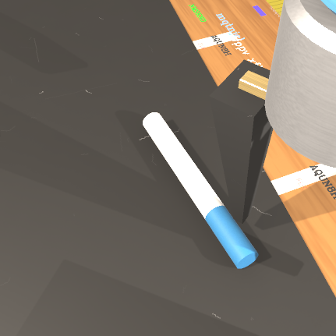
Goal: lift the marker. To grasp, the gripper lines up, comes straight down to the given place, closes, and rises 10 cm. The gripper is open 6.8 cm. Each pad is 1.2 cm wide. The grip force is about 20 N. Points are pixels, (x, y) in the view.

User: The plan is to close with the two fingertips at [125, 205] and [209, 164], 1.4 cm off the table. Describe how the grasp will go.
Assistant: A finger catches its edge, and pushes it aside.
